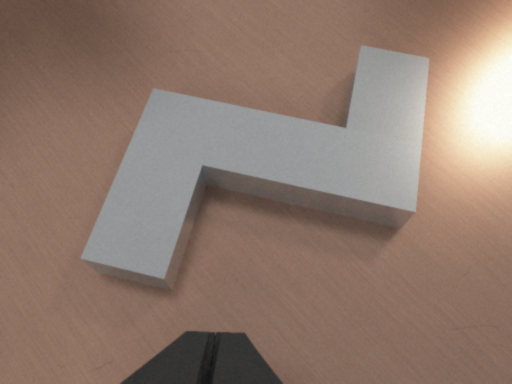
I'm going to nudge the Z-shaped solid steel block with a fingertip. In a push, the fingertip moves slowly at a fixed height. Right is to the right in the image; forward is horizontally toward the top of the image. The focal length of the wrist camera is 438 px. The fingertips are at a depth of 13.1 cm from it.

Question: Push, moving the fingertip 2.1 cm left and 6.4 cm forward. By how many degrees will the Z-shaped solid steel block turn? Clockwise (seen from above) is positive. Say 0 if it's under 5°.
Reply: 23
